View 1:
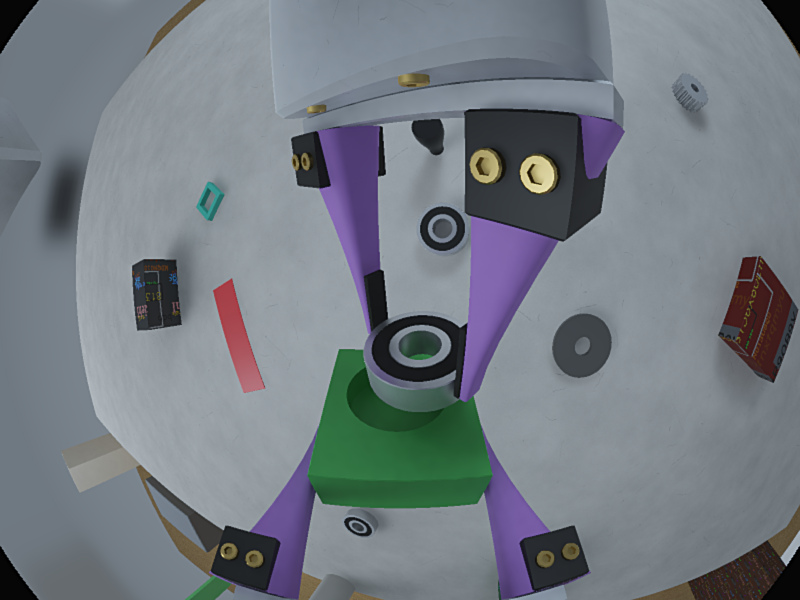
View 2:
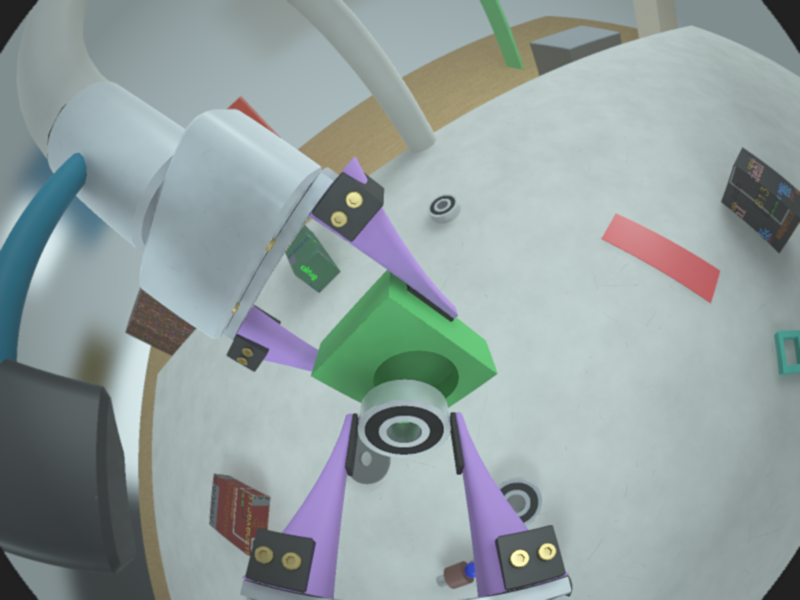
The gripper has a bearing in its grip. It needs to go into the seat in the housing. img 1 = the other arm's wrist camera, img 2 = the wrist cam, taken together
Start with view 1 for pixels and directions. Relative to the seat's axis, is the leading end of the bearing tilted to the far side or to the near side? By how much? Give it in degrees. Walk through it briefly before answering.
Leading end at [421, 368]
10 mm back along its center line: [420, 347]
If it were straight, that would be at [422, 346]
The difference has a component of 1.7 px to the near side
At about 1.84 px/mm, that's 1.7 / 1.84 = 0.9 mm
Its tail end leans asin(0.9 / 10) = 5° that way, so its leading end points to the far side
So: far side, 5°

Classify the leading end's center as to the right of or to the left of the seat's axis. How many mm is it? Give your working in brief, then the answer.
Leading end at [421, 368], seat at [396, 391]
Gap along the axis ≈ 11.5 mm
Pushed straight in, it lands at [420, 390]
Its miss has a component of 23.2 px right
Scale that way ≈ 2.65 px/mm
Offset = 23.2 / 2.65 = 8.8 mm
So: right, 8.8 mm

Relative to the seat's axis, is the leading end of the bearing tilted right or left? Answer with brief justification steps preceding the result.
Leading end at [421, 368]
10 mm back along its center line: [420, 347]
If it were straight, that would be at [422, 346]
The difference has a component of 2.6 px left
At about 3.01 px/mm, that's 2.6 / 3.01 = 0.9 mm
Its tail end leans asin(0.9 / 10) = 5° that way, so its leading end points right
So: right
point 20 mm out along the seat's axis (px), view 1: [396, 350]
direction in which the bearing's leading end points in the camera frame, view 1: [0.09, 0.83, 0.55]
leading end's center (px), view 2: [404, 412]
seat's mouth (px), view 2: [416, 382]
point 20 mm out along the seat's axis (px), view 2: [418, 419]
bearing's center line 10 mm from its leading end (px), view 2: [404, 429]
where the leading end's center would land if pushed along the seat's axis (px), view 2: [403, 392]
